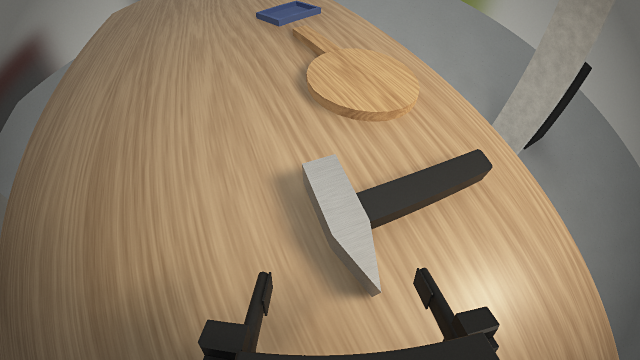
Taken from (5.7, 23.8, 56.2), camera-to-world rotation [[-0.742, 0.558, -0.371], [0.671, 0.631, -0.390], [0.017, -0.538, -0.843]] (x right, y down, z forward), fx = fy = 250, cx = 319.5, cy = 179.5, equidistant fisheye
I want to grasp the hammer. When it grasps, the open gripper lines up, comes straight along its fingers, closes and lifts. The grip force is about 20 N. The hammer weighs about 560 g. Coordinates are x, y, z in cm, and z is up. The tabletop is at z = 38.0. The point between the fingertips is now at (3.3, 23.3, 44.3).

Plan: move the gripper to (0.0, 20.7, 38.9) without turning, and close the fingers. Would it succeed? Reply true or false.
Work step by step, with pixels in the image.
Open fingertips: (297, 237) and (391, 236)
Their height above the table: 0.9 cm
Way in: clear.
The fingers overlap it by 3.4 cm from their tips.
Width at the pads: 2.9 cm
Once gripped, the pads press on it about 10° from head-on.
Weight: about 560 g
Center of mass: (348, 211)
The pads can hold that.
Answer: true

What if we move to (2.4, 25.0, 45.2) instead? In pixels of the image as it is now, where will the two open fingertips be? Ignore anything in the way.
(308, 293) and (455, 281)

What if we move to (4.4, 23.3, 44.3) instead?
(253, 294) and (400, 292)

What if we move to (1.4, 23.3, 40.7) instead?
(304, 270) and (412, 266)

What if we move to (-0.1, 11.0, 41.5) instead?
(222, 139) and (306, 137)

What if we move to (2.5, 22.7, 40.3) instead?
(286, 276) and (394, 274)

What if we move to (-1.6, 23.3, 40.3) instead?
(339, 242) and (434, 238)

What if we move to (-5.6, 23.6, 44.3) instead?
(397, 180) and (489, 180)

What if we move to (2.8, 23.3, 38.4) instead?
(291, 289) and (389, 286)
